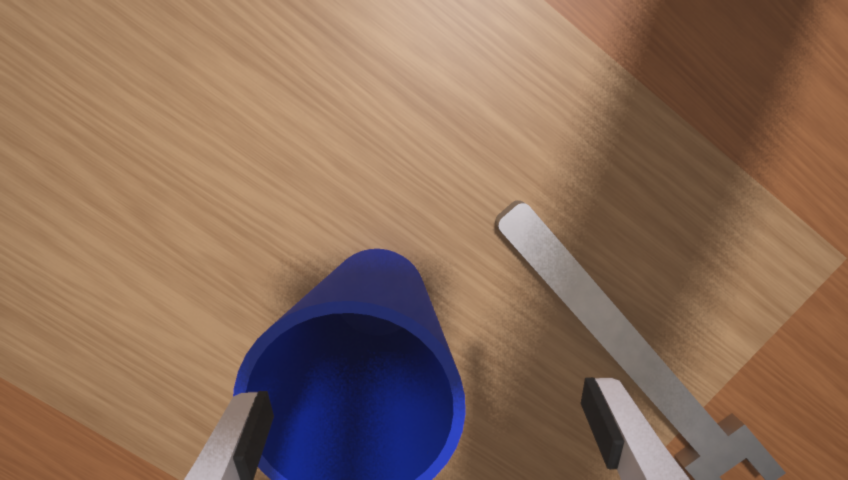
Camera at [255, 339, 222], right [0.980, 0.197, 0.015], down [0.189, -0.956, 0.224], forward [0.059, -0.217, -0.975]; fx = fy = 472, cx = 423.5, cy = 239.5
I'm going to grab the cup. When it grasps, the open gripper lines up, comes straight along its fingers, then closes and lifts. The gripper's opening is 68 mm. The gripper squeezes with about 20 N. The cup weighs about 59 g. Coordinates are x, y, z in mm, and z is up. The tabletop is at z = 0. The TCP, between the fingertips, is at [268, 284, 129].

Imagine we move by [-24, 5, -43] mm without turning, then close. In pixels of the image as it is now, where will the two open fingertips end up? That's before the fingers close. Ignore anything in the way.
[238, 295] and [462, 286]

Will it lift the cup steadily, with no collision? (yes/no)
no
